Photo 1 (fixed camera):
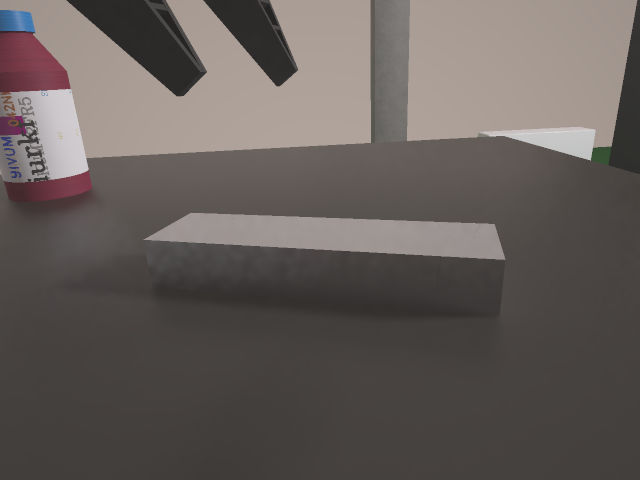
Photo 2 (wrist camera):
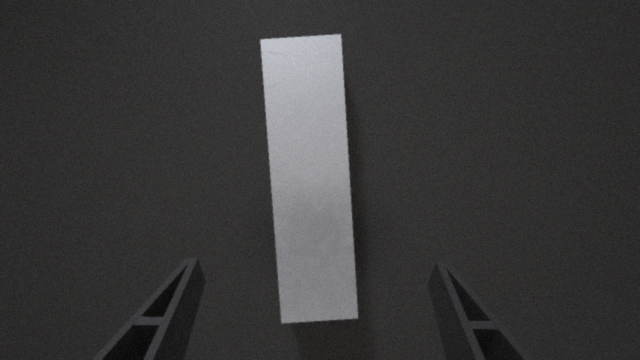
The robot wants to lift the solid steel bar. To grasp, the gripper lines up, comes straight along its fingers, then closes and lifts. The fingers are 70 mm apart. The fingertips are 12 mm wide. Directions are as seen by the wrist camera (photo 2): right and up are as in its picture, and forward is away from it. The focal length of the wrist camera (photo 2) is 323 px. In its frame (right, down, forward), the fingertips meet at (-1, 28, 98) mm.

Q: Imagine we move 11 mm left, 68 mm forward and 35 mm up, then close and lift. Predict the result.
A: It's held firmly, and lifts cleanly.

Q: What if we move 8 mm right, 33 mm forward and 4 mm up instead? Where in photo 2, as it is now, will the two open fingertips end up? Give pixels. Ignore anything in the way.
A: (251, 237) and (423, 239)

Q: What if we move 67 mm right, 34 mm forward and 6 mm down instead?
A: (396, 262) and (566, 264)

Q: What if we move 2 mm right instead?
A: (209, 270) and (439, 273)

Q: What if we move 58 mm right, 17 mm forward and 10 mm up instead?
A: (381, 227) and (576, 230)
